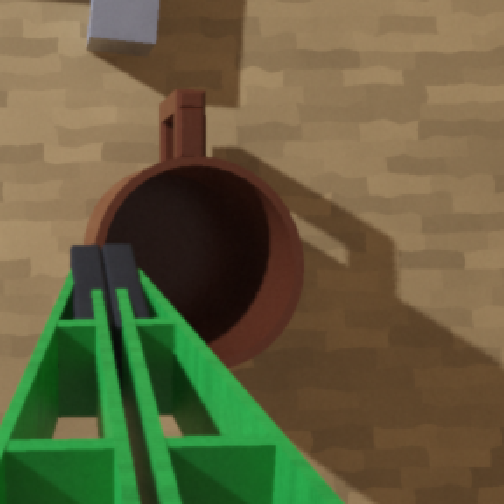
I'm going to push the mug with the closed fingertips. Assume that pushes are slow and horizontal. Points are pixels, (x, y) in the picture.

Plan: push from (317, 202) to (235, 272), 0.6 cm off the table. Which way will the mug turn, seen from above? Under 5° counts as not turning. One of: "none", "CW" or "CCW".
CW
